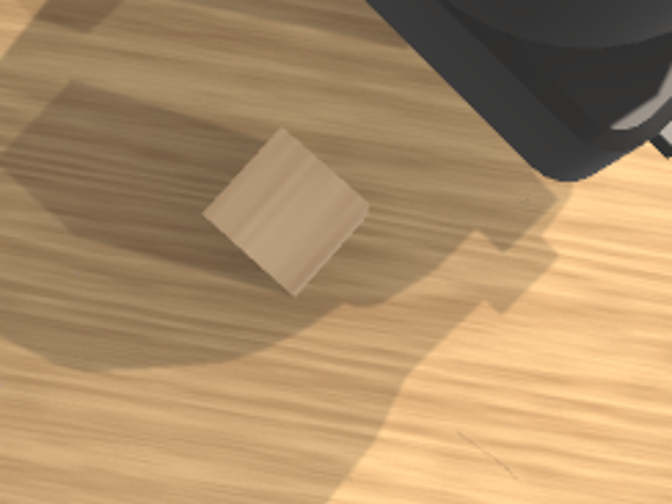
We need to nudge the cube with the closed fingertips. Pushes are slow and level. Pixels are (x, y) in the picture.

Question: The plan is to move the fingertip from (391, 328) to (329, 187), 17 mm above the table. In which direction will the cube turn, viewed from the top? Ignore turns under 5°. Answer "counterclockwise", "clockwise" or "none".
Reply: counterclockwise
